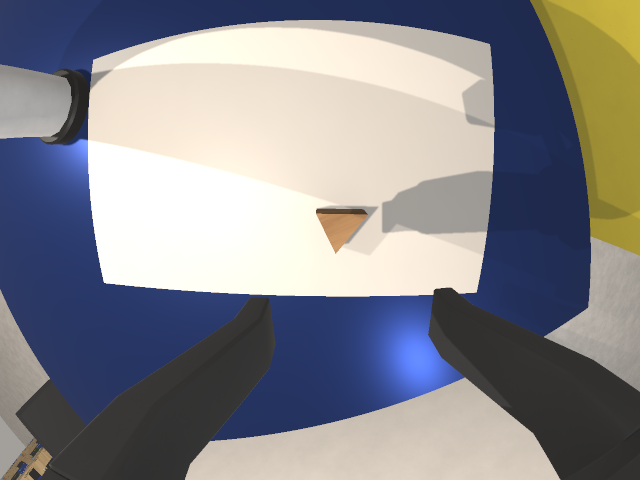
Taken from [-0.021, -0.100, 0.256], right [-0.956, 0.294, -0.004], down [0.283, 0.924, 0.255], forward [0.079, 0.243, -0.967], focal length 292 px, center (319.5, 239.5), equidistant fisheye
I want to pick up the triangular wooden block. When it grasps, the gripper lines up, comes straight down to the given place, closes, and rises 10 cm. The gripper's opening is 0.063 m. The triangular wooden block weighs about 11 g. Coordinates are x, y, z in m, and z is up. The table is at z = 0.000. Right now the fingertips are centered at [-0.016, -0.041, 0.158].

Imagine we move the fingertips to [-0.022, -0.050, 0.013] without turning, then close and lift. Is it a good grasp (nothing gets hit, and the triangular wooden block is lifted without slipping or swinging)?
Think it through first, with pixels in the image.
Open fingertips: [302, 222] and [376, 219]
Their height above the table: 0.013 m
Way in: clear.
The fingers overlap it by 0.015 m from their tips.
Width at the pads: 0.041 m
Once gripped, the pads press on it head-on.
Weight: about 11 g
Center of mass: [339, 224], 0.005 m horizontally from the middle of where it's gripped
The pads can hold that.
Answer: Yes.

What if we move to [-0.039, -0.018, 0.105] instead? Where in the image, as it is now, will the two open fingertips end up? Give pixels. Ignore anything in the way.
[338, 298] and [441, 291]

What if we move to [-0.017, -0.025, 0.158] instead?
[288, 354] and [437, 344]

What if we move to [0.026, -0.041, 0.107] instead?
[220, 293] and [327, 291]
